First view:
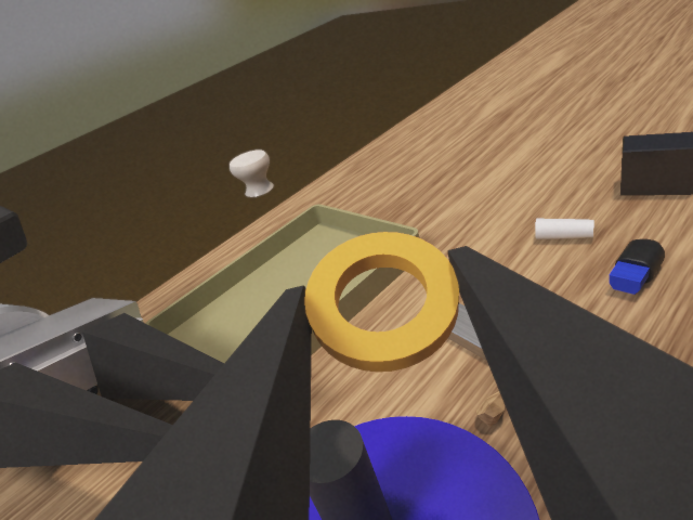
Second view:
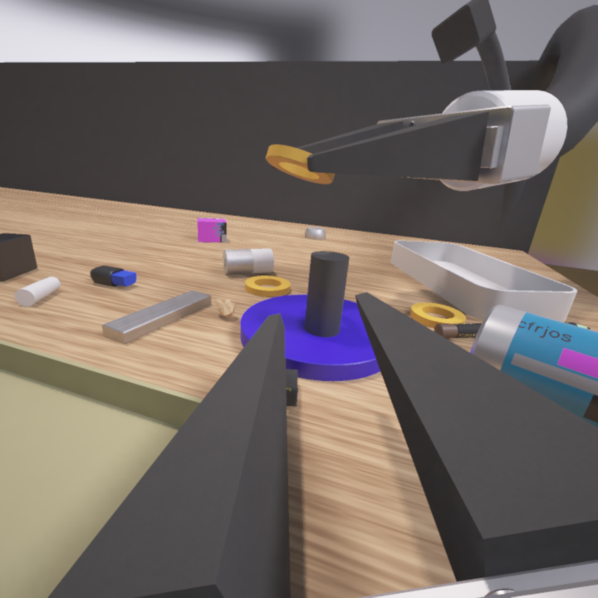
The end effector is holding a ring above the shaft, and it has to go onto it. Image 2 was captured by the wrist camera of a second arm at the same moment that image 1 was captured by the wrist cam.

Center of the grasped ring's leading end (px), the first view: (382, 303)
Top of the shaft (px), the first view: (327, 449)
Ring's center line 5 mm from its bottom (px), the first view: (380, 293)
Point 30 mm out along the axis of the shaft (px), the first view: (300, 387)
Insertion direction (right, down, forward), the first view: [0.25, 0.80, 0.54]
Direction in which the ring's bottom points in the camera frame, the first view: [0.16, 0.61, 0.78]
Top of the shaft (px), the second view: (330, 255)
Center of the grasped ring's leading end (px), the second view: (299, 170)
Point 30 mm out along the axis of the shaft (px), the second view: (335, 204)
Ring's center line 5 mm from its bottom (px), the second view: (301, 162)
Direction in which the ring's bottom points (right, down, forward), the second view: [-0.31, 0.94, 0.14]
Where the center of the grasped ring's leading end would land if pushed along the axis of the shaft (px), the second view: (293, 245)
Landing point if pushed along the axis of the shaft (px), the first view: (411, 408)
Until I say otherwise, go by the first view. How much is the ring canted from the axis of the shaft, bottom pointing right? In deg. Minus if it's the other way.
-0.1
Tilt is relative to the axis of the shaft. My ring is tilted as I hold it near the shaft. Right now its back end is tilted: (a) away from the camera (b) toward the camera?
b
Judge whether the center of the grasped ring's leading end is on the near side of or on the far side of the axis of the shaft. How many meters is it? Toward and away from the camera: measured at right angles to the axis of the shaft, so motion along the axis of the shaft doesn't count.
Far side, 0.0037 m
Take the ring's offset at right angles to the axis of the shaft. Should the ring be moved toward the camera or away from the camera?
toward the camera
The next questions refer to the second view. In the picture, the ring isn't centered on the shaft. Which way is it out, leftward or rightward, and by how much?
Leftward, 23.5 mm
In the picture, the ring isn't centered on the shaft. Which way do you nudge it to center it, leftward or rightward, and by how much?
Rightward, 23.5 mm
